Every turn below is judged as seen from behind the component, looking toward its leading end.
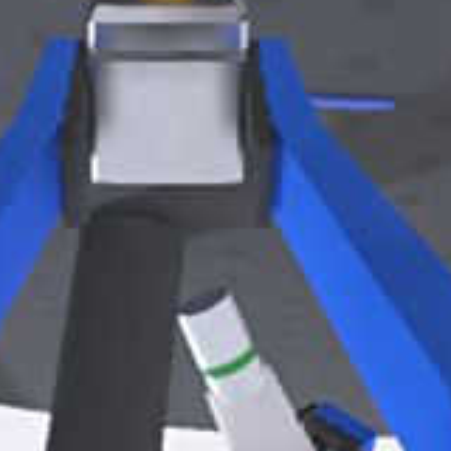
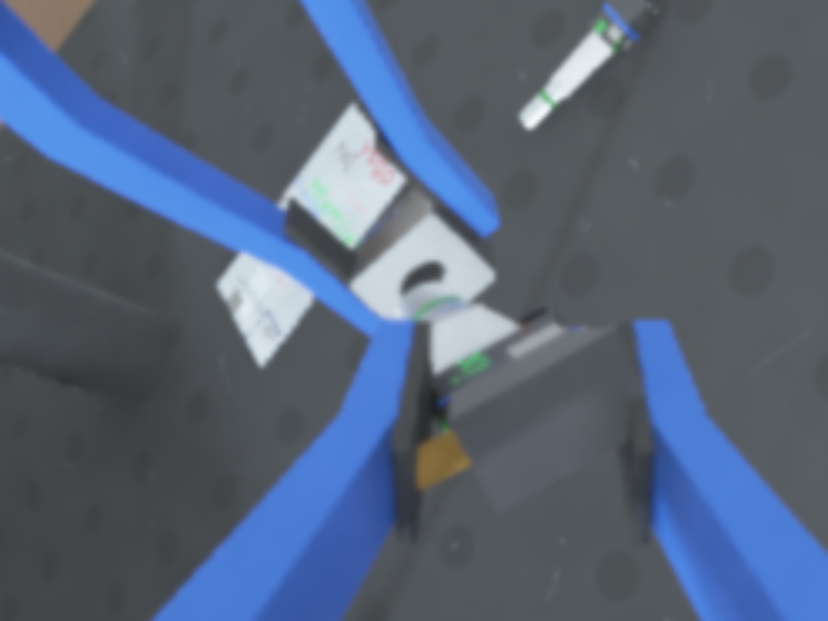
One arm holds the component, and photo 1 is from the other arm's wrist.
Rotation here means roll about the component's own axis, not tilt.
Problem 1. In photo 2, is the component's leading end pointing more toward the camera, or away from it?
away
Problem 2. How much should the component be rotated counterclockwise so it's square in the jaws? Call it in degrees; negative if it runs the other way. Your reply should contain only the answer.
-26
